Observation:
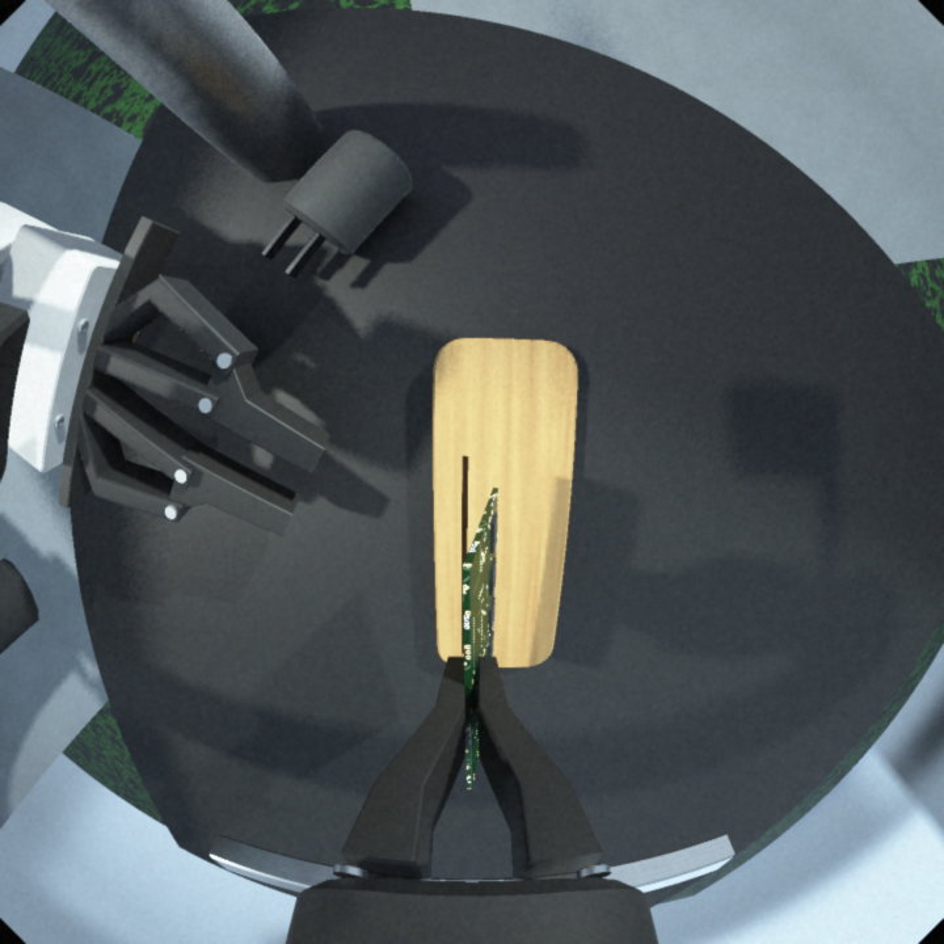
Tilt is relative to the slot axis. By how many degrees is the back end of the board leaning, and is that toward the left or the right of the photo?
10.3°, toward the left.

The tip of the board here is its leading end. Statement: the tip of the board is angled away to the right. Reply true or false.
true

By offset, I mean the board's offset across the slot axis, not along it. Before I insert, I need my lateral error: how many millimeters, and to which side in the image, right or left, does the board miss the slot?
10 mm, right

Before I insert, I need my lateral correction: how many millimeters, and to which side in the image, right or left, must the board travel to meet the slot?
10 mm, left

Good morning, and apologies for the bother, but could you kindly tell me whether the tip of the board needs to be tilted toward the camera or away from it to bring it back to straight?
Away

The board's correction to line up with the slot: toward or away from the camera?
Toward

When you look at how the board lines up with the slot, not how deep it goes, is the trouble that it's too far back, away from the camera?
Yes
